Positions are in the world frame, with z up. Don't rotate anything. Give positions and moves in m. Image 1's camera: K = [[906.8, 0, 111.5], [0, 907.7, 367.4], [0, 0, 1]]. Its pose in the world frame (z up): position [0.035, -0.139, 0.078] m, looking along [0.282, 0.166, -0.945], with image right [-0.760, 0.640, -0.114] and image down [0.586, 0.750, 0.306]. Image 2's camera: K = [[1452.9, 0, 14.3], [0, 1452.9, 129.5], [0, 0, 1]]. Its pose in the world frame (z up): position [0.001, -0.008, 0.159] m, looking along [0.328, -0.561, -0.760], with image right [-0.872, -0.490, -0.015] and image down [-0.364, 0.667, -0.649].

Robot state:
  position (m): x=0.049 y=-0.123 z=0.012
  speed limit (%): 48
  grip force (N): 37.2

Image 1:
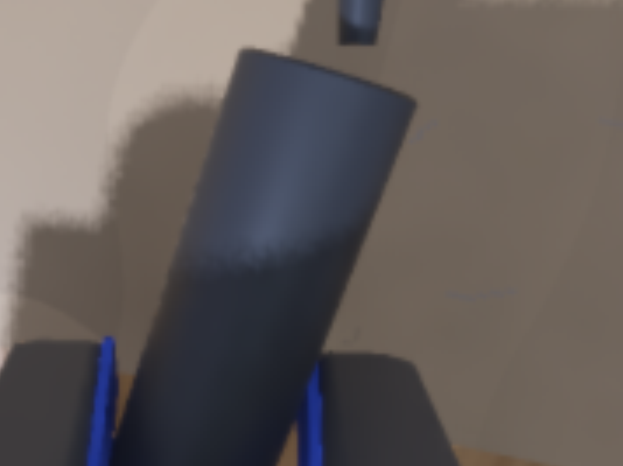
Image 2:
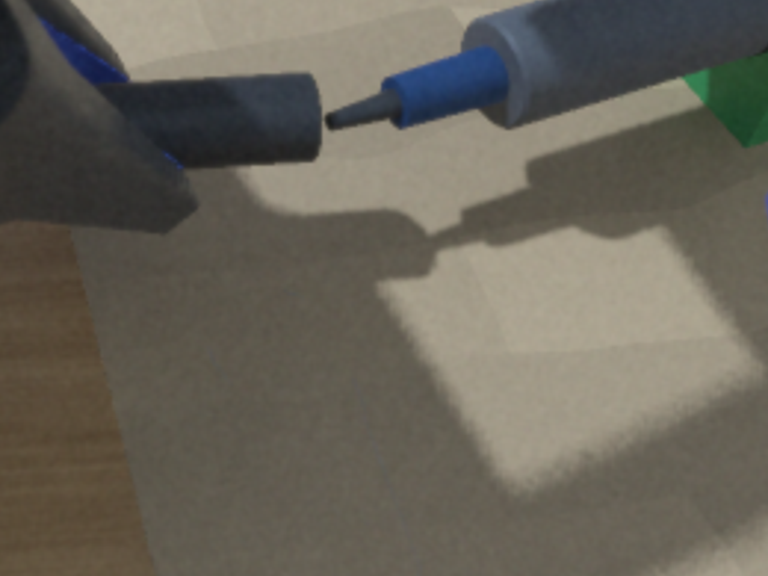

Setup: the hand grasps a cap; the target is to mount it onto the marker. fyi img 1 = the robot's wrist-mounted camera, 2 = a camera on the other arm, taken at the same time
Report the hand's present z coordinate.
0.012 m

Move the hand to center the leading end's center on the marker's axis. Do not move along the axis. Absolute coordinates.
x=0.048 y=-0.122 z=0.012
